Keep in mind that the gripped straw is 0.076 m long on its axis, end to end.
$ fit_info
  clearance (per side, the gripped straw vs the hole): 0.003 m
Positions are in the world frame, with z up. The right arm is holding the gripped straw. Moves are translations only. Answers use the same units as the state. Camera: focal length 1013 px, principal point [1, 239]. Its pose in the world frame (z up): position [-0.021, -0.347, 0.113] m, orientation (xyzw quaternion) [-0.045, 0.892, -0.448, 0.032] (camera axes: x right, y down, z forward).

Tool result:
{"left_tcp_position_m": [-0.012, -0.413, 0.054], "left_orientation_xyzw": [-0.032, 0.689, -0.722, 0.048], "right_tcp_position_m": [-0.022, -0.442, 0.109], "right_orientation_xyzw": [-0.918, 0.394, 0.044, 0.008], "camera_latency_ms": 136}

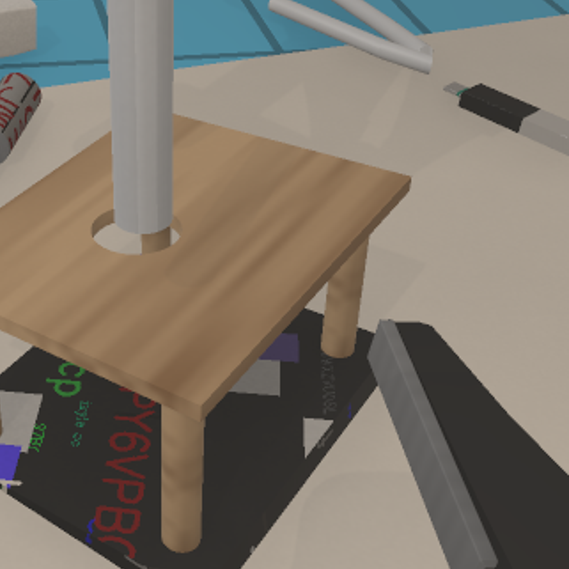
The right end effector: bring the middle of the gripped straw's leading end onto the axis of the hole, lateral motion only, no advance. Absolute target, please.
[-0.021, -0.465, 0.108]
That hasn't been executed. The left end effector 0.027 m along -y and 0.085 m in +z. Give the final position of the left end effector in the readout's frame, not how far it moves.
[-0.012, -0.440, 0.139]
